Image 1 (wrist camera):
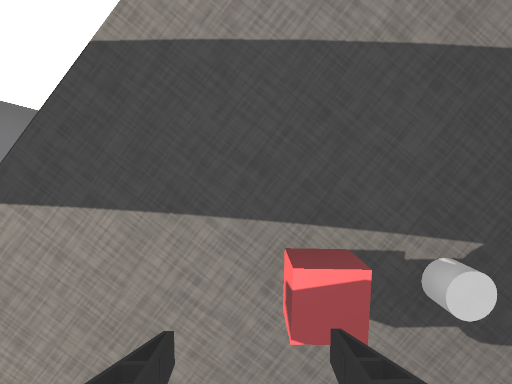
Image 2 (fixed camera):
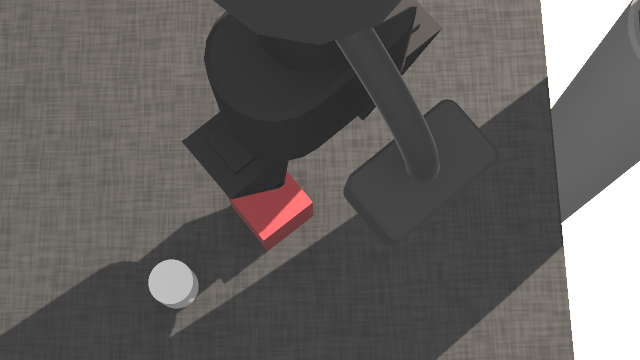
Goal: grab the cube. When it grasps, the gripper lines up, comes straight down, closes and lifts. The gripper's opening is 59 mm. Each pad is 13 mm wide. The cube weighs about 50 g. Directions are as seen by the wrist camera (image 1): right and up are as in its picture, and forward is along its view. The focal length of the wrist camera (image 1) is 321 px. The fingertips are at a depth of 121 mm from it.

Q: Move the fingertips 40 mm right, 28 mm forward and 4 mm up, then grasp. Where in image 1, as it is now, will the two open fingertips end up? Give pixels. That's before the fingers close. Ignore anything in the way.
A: [276, 310] and [402, 308]

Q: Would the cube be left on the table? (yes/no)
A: yes
